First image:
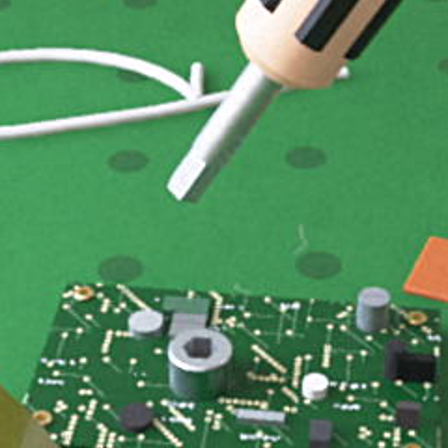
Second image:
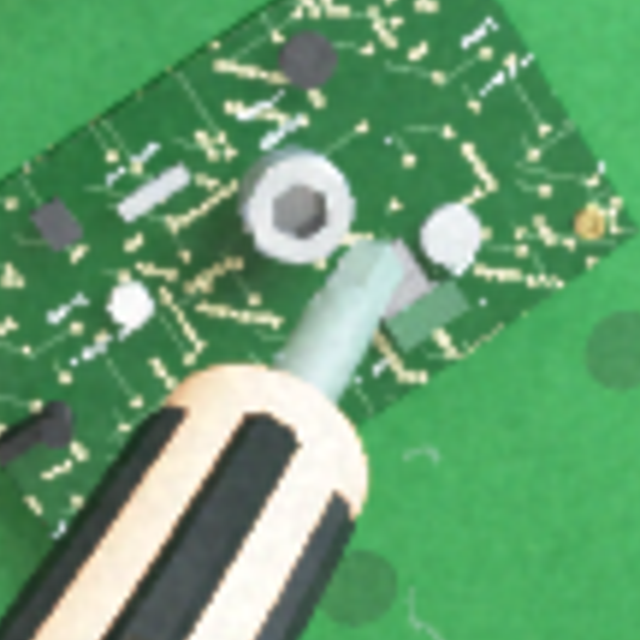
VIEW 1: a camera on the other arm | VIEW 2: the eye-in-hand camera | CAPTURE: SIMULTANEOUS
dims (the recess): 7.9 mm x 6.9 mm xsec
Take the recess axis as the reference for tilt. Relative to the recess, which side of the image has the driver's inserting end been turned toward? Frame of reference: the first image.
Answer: Left
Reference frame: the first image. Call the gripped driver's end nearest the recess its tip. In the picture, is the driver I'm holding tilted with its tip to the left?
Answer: Yes
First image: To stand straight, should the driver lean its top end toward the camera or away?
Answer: away
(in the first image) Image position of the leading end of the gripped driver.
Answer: (182, 191)
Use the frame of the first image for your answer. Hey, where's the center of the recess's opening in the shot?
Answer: (200, 347)
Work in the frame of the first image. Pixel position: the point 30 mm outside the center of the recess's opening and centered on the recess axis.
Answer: (196, 231)
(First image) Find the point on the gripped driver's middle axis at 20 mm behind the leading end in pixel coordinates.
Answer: (237, 115)
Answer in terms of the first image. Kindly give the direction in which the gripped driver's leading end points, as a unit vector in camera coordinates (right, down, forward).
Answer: [-0.50, 0.60, 0.63]
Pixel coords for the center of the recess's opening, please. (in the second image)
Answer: (300, 212)
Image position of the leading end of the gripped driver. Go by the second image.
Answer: (372, 265)
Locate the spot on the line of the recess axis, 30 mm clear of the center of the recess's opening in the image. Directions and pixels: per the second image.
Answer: (338, 260)
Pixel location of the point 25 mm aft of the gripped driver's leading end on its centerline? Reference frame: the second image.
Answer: (298, 394)
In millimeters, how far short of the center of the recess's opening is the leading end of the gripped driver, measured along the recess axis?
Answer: 39 mm
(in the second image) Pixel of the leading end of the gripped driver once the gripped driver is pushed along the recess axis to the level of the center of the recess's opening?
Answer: (317, 201)
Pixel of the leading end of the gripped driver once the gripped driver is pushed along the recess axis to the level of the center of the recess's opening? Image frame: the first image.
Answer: (188, 346)
